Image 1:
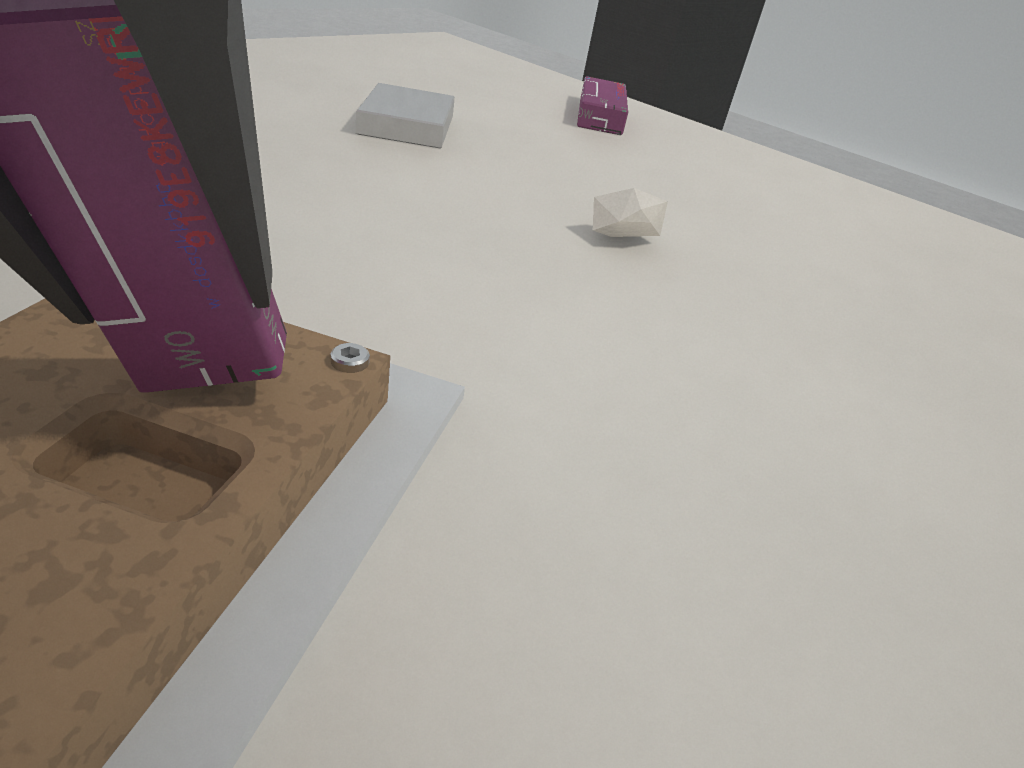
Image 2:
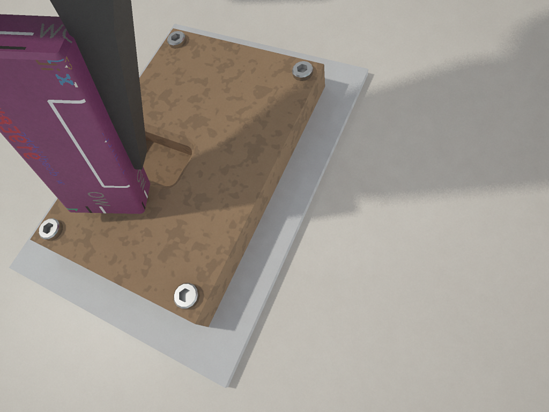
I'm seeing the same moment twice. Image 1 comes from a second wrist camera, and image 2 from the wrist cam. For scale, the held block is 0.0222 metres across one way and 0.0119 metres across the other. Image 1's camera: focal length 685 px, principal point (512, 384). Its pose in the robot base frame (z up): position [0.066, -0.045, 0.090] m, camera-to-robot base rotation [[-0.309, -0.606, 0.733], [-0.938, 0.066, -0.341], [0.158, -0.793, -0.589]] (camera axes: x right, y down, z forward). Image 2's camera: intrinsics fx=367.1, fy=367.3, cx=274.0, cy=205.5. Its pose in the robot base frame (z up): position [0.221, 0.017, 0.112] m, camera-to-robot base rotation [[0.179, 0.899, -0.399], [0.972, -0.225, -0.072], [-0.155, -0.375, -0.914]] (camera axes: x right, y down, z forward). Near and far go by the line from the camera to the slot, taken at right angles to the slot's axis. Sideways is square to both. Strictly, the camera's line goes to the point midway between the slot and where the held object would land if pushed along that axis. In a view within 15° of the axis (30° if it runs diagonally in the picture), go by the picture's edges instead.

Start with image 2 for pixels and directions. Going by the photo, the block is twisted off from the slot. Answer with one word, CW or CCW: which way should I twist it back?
CW
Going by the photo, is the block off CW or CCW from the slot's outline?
It's off 25° CCW.
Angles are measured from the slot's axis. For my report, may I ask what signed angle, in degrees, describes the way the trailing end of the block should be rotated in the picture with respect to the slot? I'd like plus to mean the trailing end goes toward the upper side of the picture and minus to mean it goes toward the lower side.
-14°
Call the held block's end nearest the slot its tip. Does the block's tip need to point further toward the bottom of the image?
No
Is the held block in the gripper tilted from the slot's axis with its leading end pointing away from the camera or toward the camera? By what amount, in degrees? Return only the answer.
away, 3°
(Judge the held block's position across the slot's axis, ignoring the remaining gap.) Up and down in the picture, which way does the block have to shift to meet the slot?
Up
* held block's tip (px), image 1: (216, 363)
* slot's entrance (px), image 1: (138, 451)
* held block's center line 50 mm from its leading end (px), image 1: (65, 43)
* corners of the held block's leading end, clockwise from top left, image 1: (159, 348), (283, 335), (277, 378), (145, 392)
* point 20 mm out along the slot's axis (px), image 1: (113, 337)
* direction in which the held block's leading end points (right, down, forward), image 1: [0.02, 0.69, 0.72]
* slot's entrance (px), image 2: (149, 153)
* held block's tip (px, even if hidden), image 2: (111, 197)
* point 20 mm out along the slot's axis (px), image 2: (115, 117)
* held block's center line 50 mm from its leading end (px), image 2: (22, 56)
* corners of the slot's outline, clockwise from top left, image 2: (130, 123), (193, 145), (169, 186), (106, 161)
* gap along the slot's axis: 4 mm
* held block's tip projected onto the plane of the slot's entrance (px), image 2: (118, 202)
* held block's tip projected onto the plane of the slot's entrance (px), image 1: (219, 383)
